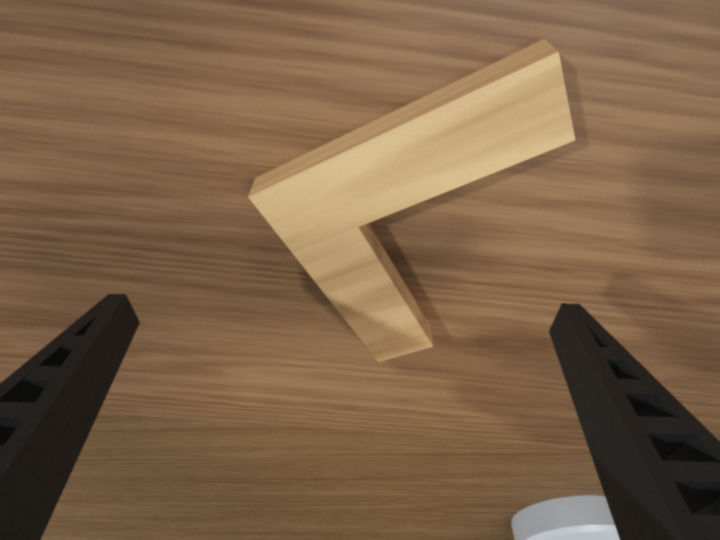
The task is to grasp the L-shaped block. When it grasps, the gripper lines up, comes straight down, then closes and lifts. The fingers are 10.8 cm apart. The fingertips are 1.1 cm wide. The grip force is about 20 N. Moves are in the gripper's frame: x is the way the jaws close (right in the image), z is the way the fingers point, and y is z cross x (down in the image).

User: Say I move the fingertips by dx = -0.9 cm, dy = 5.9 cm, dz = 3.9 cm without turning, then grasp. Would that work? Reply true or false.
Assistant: true
